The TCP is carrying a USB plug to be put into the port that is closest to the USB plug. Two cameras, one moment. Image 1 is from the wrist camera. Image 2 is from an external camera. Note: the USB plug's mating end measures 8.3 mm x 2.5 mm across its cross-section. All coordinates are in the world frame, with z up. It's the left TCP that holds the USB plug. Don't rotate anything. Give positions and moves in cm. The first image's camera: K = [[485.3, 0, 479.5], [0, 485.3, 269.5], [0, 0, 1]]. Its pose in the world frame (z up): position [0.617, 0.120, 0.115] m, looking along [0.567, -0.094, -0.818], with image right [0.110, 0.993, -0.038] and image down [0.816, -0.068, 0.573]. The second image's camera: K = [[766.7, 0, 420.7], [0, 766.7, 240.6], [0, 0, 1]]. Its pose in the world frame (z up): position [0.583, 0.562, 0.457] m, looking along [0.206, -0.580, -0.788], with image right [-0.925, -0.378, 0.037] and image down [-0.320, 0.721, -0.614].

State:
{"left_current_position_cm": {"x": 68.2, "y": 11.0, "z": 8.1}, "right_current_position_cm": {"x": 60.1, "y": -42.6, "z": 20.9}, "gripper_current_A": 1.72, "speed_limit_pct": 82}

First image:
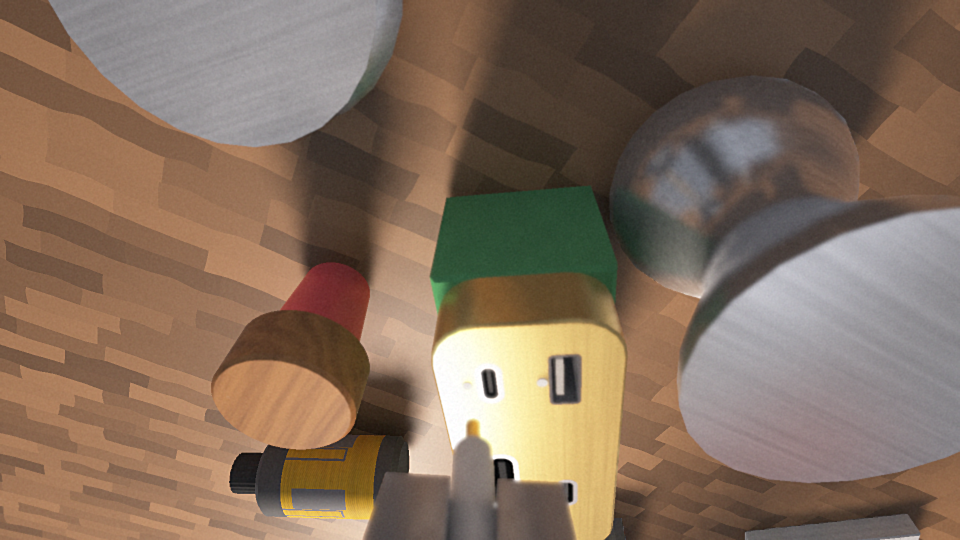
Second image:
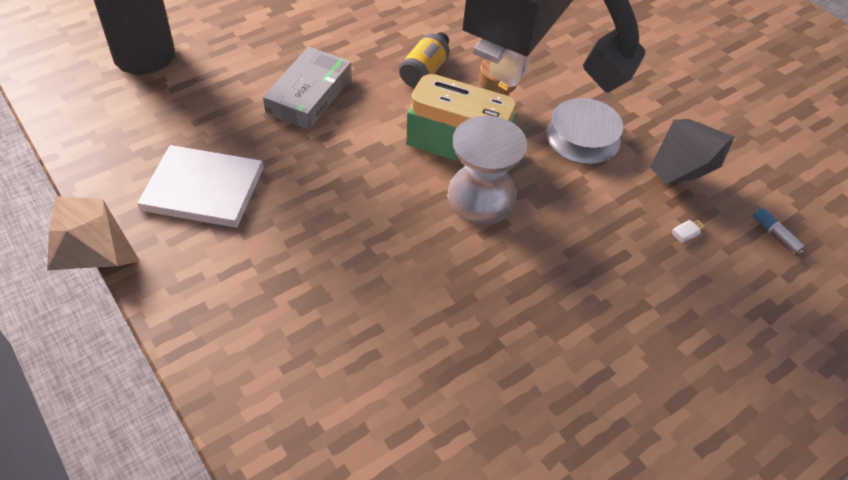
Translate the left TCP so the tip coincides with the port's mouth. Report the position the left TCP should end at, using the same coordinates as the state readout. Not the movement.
{"x": 68.5, "y": 11.2, "z": 6.7}
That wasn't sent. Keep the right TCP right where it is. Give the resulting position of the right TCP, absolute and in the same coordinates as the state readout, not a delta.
{"x": 60.1, "y": -42.6, "z": 20.9}
